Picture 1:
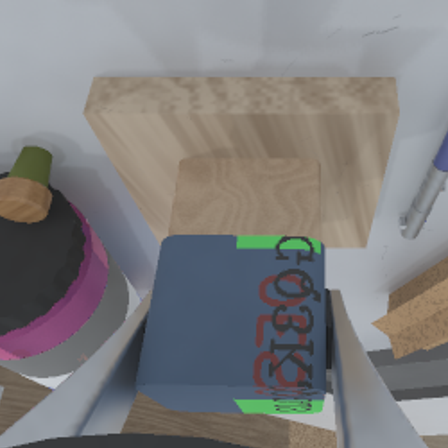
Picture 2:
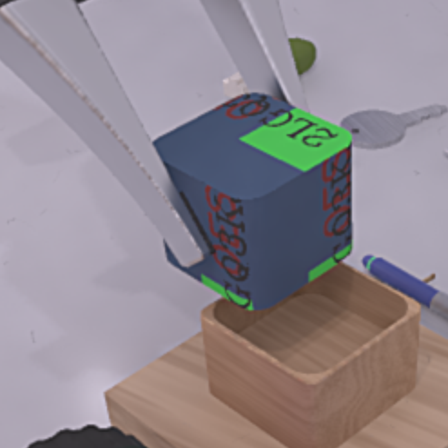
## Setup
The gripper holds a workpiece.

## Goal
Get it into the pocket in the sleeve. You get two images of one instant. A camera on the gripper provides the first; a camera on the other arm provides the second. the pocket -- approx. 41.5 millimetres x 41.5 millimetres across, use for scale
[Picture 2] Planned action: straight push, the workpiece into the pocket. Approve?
No. Move the workpiece 13.3 mm to the right and 17.2 mm toward the viewer. Then push it straight in.
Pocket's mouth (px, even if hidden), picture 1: (250, 272)
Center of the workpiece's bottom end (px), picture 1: (249, 268)
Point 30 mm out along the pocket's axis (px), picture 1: (244, 371)
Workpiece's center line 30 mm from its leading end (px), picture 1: (239, 385)
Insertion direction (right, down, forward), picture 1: [0.00, -0.86, 0.51]
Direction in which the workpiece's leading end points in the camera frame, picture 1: [0.02, -0.86, 0.51]
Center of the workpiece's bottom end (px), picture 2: (258, 251)
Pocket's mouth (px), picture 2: (310, 309)
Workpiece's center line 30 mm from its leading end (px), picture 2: (251, 155)
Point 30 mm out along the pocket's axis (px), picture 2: (307, 214)
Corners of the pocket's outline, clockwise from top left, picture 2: (201, 312), (308, 246), (419, 305), (311, 382)
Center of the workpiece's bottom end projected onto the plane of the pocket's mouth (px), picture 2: (260, 273)
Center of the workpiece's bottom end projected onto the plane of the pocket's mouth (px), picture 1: (250, 243)
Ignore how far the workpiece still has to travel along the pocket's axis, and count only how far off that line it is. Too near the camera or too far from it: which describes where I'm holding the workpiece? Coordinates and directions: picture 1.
Too near the camera.
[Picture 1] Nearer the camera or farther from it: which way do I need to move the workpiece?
Farther from it.
